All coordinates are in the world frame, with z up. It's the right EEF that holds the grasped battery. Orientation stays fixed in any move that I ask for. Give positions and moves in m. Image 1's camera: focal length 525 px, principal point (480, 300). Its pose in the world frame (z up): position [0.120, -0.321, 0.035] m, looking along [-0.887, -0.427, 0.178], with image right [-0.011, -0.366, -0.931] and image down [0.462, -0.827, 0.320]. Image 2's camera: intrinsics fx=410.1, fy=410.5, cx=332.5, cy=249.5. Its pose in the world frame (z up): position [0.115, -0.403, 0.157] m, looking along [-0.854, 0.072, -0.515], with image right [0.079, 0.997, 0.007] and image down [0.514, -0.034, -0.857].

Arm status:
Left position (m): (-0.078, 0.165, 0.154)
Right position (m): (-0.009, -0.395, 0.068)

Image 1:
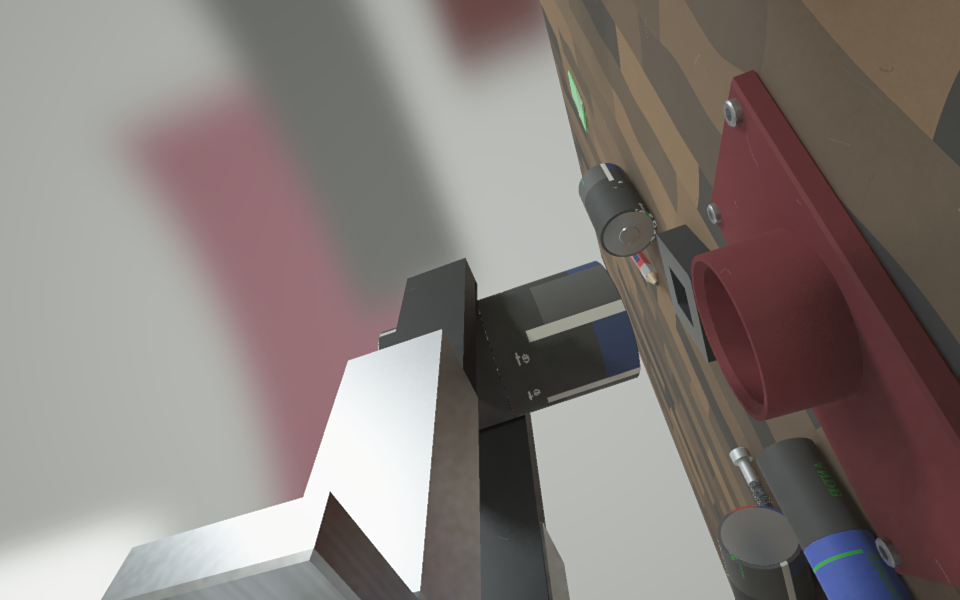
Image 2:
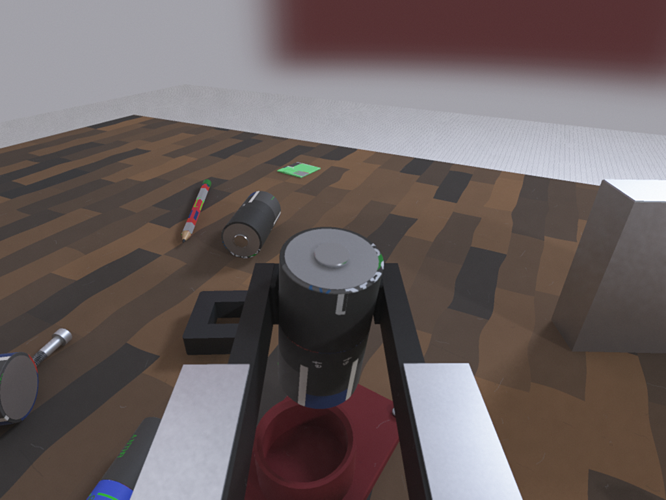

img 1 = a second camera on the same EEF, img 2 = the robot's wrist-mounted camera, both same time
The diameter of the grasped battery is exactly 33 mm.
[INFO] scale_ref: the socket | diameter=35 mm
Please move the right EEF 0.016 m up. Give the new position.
(-0.009, -0.395, 0.084)

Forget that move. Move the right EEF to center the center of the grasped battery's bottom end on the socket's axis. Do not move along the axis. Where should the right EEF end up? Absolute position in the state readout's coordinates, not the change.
(0.004, -0.401, 0.068)
